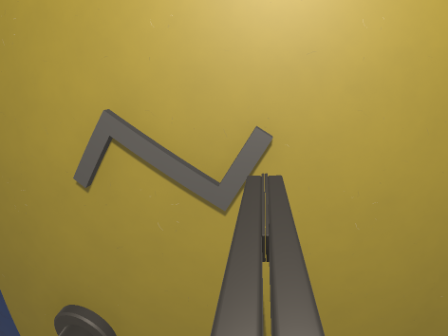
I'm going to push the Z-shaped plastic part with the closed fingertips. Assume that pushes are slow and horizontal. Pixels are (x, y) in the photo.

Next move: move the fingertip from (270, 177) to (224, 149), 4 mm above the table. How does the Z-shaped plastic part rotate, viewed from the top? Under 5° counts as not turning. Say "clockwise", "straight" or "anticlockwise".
anticlockwise
